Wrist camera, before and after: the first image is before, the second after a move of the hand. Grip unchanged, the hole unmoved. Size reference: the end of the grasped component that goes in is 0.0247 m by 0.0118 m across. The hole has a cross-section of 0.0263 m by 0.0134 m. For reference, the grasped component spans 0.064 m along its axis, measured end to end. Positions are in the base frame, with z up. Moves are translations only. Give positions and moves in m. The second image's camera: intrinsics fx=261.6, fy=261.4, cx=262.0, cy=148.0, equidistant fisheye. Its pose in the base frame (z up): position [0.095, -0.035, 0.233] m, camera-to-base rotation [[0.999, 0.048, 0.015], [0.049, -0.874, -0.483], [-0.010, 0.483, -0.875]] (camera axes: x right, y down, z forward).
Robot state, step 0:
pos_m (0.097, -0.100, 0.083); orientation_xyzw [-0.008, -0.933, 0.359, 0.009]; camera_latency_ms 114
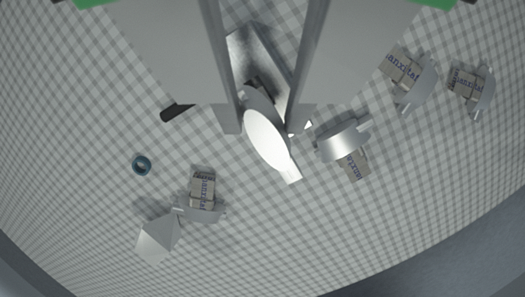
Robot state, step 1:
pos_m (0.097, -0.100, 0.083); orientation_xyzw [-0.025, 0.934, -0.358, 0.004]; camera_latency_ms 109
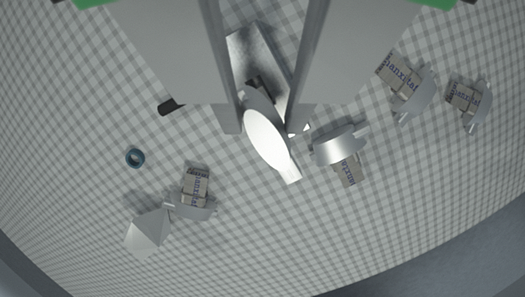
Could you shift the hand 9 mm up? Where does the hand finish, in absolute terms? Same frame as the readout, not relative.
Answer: (0.097, -0.100, 0.092)
